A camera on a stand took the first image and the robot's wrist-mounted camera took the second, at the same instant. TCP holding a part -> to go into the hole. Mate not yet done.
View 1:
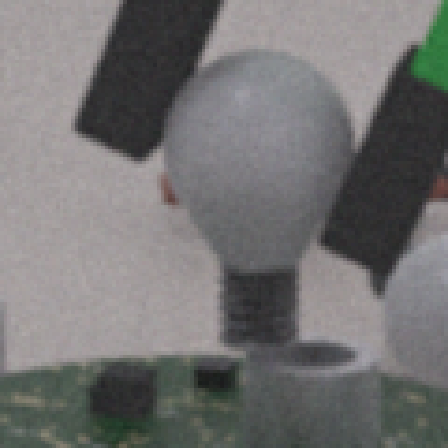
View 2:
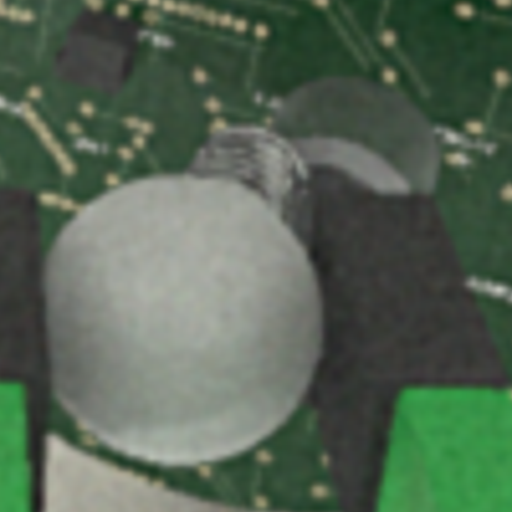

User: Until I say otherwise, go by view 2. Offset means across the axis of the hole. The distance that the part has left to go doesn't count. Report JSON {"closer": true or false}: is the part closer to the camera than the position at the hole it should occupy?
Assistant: {"closer": true}
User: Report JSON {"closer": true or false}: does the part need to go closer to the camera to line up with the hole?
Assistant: {"closer": false}
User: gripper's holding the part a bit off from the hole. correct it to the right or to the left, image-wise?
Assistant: to the right
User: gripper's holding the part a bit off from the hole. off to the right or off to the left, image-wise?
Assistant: to the left
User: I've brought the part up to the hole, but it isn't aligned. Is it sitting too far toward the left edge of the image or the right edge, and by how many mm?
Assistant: The left edge, 9 mm
